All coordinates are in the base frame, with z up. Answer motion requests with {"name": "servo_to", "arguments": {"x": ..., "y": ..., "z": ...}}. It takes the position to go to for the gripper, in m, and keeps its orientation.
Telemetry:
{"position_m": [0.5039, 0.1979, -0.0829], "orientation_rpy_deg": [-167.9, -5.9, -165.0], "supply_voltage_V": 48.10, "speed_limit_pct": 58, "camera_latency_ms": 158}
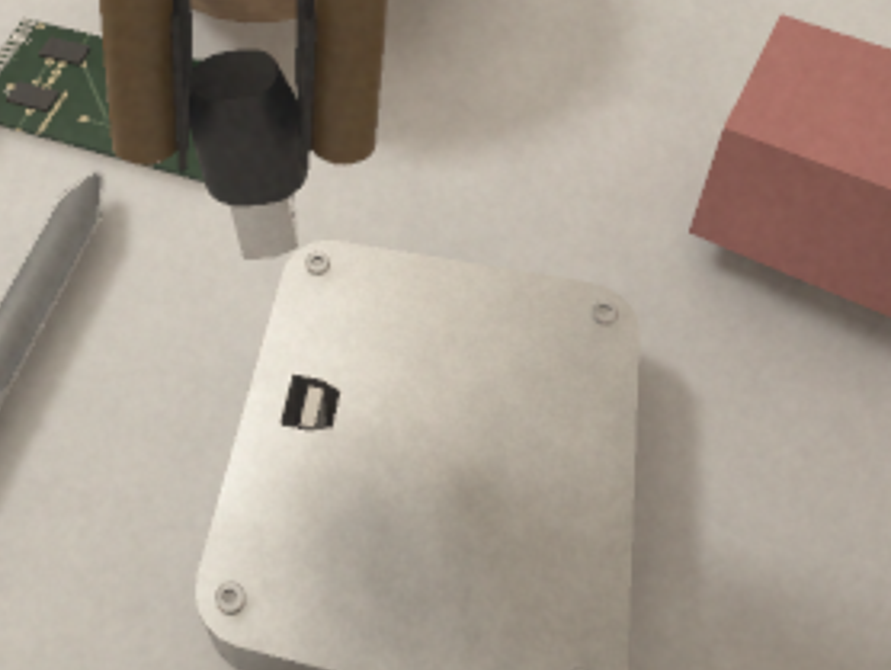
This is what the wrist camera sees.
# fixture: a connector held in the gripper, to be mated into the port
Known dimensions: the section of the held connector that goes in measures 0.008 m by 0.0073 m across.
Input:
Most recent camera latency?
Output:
158 ms

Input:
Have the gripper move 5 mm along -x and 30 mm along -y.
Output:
{"name": "servo_to", "arguments": {"x": 0.4989, "y": 0.1679, "z": -0.0829}}
